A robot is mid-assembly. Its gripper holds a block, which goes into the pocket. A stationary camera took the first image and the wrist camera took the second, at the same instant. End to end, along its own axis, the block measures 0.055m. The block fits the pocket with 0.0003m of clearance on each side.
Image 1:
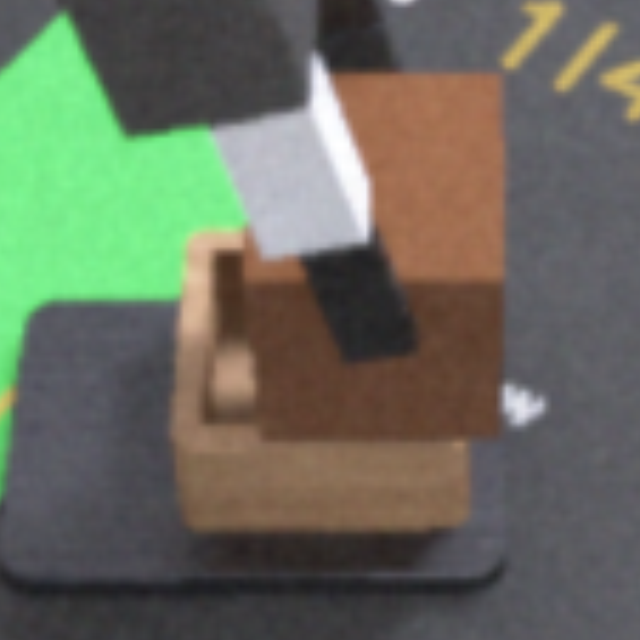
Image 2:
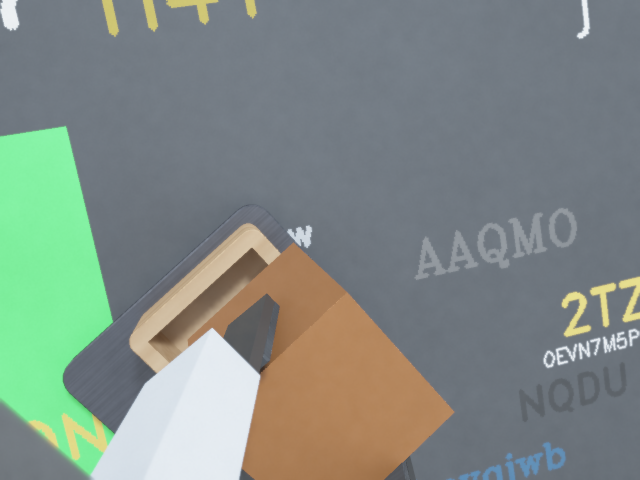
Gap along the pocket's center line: 5.5 mm
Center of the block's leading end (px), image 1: (381, 339)
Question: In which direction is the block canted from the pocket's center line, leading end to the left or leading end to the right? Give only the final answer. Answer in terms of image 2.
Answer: Left
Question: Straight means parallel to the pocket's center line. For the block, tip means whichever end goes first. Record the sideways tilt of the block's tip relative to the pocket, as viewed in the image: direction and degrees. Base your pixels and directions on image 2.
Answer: Left, 4°
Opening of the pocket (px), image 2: (247, 342)
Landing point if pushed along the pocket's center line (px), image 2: (284, 332)
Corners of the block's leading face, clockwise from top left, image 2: (187, 339), (293, 242), (376, 333), (280, 424)
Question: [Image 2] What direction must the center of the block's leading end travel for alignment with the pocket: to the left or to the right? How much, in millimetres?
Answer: Left, 13.2 mm
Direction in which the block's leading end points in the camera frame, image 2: [-0.27, -0.21, 0.94]
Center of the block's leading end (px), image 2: (286, 336)
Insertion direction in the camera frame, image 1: [-0.04, 0.66, 0.75]
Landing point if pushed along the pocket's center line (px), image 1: (381, 358)
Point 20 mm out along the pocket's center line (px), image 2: (251, 361)
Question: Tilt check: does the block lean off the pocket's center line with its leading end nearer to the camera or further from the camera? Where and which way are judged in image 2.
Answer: Nearer
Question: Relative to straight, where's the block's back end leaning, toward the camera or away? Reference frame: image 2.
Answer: It's leaning away from the camera.
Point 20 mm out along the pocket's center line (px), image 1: (320, 266)
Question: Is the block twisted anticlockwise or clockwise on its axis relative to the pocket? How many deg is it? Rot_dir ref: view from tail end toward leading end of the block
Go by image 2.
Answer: 0°
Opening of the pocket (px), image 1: (324, 334)
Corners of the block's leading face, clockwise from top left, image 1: (266, 243), (497, 243), (500, 440), (259, 441)
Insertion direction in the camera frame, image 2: [-0.18, -0.11, 0.98]
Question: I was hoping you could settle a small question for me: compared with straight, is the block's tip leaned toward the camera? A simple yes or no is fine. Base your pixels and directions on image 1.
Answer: No
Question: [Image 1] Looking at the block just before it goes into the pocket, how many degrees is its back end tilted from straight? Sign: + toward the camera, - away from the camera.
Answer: +8°
